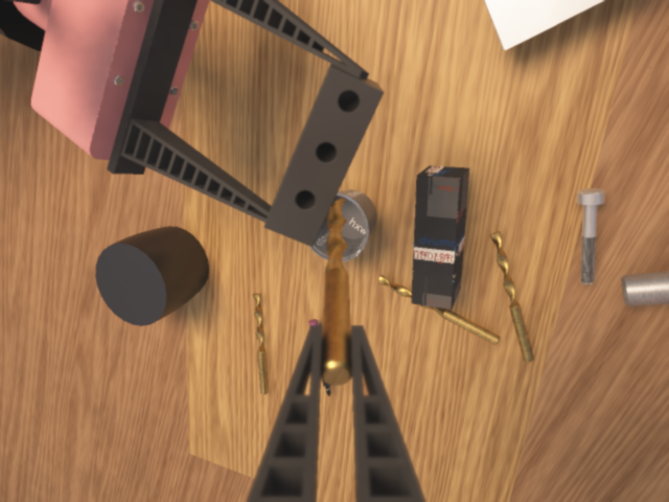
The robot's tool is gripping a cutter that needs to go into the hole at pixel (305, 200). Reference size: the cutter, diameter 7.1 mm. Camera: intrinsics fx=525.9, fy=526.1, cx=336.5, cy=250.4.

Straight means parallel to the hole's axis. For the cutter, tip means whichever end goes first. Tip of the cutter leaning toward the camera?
Yes
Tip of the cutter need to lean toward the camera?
No
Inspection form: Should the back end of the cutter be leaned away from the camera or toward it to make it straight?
The back end should be leaned 6° toward the camera.
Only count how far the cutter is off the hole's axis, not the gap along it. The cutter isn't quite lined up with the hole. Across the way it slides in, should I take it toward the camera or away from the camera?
away
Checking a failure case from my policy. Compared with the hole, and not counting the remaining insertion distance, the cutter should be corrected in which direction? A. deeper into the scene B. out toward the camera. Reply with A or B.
A
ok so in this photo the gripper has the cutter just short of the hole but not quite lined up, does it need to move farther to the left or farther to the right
farther to the left
